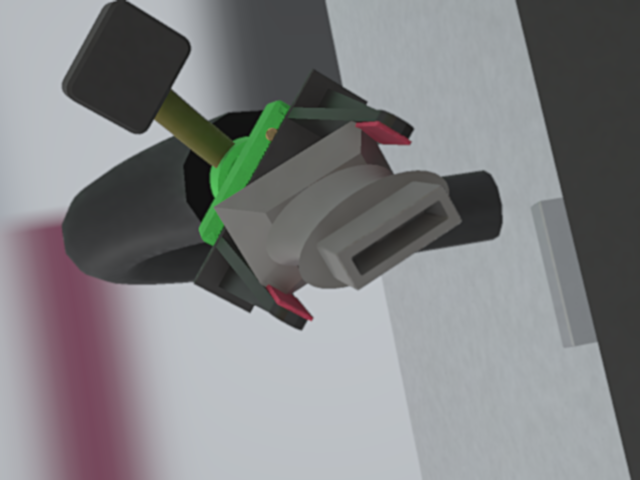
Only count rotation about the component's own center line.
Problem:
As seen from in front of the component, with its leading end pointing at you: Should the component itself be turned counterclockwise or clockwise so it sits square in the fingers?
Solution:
Counterclockwise
